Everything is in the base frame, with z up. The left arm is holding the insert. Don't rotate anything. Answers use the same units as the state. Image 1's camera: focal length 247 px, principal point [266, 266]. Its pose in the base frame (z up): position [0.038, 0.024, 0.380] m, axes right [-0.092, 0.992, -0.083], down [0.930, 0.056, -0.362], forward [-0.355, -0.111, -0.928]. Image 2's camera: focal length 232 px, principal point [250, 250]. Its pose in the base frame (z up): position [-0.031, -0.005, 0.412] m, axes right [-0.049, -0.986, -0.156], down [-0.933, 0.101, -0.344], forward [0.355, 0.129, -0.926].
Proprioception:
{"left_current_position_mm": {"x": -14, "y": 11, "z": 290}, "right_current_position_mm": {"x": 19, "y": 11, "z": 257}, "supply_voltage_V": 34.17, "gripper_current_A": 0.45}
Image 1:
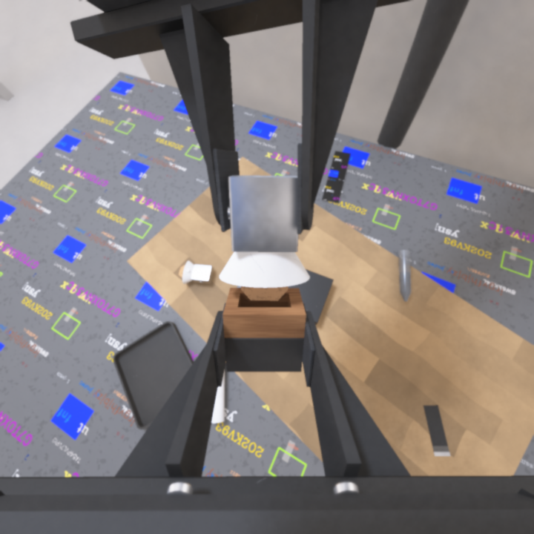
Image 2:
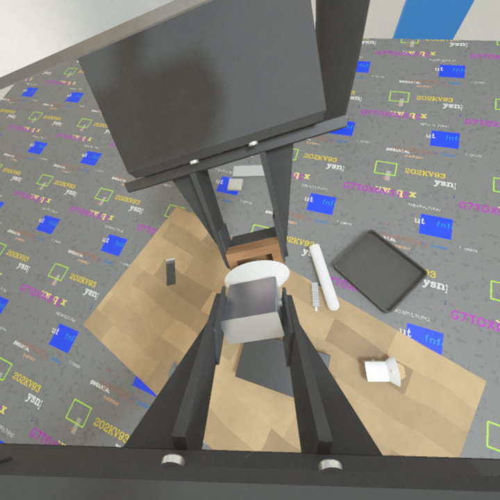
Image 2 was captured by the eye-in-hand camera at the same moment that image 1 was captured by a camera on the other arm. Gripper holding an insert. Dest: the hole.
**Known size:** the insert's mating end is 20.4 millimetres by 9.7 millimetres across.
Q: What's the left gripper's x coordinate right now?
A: -14 mm

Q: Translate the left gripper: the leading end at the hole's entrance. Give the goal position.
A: {"x": -12, "y": 11, "z": 291}

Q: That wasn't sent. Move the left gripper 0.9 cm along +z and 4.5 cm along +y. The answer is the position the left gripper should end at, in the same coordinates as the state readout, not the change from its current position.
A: {"x": -14, "y": 56, "z": 299}
